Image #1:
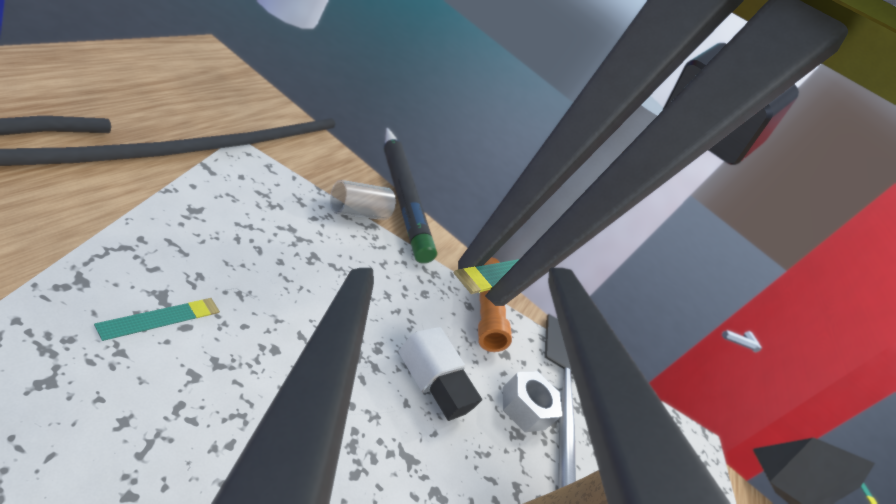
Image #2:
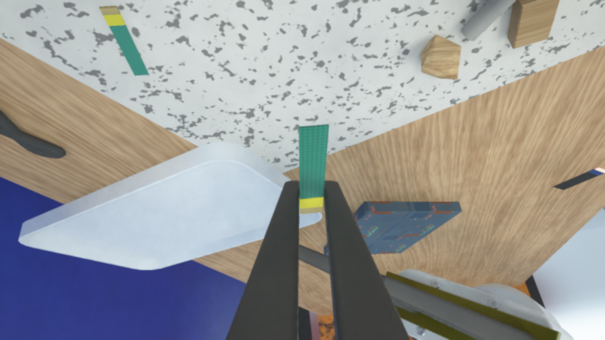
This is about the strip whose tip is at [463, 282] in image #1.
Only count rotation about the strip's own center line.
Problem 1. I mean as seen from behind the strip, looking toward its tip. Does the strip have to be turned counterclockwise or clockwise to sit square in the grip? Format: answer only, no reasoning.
clockwise
